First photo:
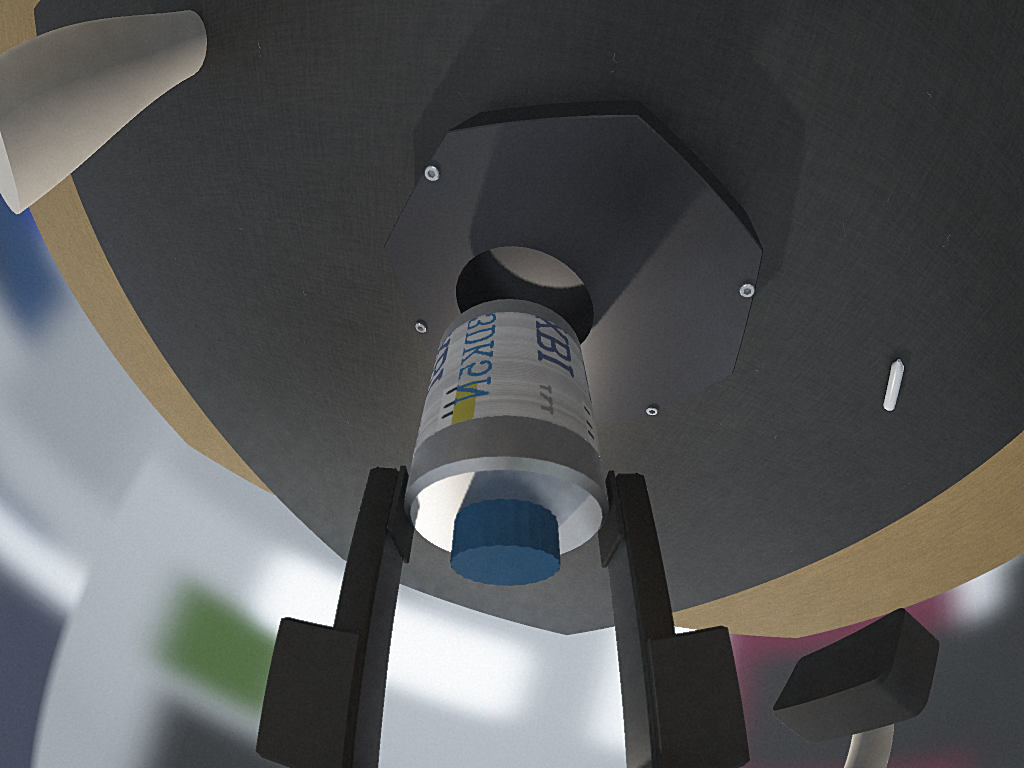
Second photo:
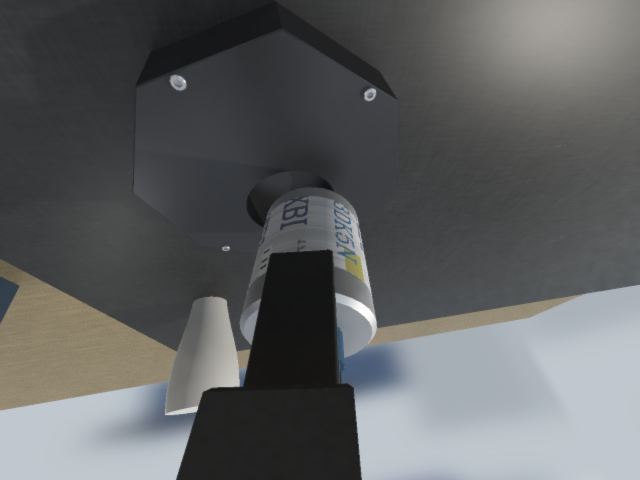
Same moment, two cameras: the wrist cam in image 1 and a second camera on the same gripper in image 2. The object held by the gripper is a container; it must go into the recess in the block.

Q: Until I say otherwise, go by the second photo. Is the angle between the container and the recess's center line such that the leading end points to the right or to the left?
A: Right
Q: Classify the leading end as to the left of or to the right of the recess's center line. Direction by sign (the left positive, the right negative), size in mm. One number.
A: -10
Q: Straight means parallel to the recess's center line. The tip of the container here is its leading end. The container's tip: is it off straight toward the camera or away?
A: Away, by 15°.
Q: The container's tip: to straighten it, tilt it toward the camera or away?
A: Toward, by 15°.
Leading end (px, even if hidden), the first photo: [509, 358]
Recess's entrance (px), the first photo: [522, 308]
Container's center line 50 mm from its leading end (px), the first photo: [507, 467]
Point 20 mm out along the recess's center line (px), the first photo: [507, 343]
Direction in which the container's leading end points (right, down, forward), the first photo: [0.00, -0.67, 0.75]
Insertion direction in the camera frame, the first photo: [0.27, -0.74, 0.62]
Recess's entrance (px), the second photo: [292, 205]
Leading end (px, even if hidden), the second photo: [312, 225]
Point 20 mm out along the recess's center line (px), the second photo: [296, 231]
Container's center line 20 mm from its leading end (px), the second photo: [311, 249]
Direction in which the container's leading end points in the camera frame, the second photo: [0.00, -0.67, 0.75]
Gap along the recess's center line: 18 mm
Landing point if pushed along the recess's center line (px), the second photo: [307, 202]
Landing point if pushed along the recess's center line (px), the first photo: [522, 327]
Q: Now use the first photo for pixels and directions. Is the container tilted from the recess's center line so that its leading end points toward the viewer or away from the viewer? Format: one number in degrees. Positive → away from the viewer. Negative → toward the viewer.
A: 13
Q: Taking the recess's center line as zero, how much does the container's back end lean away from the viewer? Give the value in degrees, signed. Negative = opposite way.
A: -13
